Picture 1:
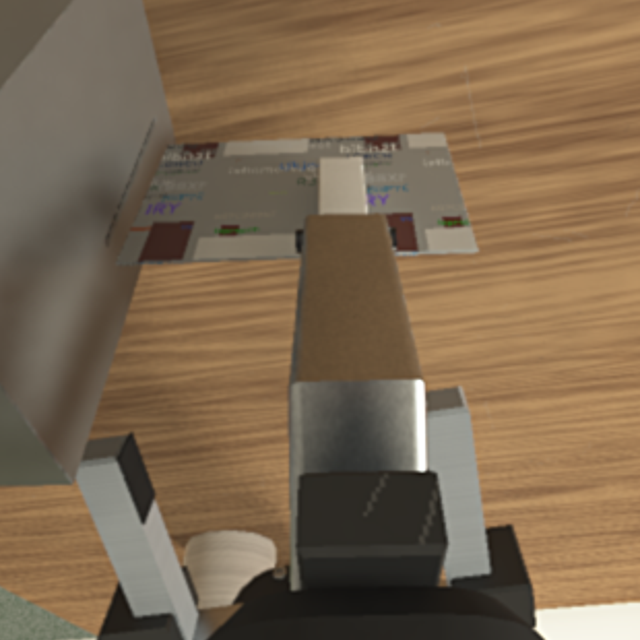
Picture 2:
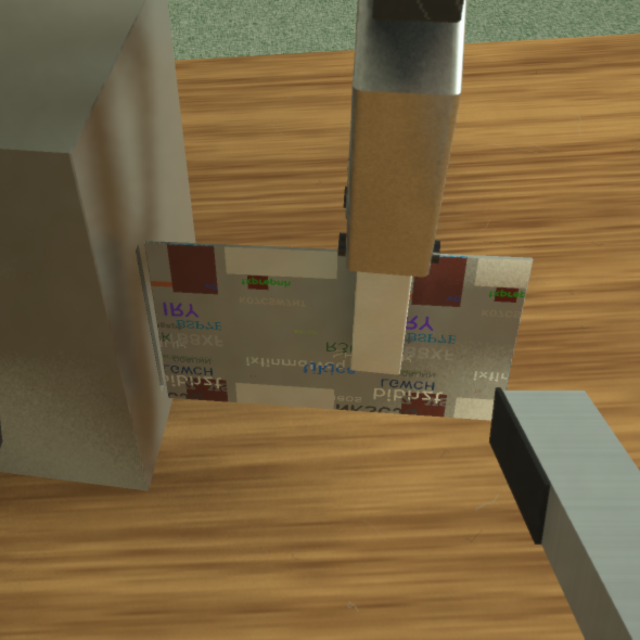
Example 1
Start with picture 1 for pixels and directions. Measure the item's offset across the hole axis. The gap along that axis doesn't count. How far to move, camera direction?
1 mm away from the camera.
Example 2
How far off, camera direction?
1 mm too close to the camera.
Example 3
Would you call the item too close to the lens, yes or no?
Yes
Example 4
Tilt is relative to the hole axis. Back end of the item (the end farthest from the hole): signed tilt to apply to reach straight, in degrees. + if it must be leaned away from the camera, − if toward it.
2°
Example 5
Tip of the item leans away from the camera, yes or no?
Yes
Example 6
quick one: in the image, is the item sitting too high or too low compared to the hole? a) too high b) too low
b
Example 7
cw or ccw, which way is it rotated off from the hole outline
cw
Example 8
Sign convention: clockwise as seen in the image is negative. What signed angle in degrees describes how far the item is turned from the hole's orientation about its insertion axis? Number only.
-4
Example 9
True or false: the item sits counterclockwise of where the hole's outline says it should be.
False.
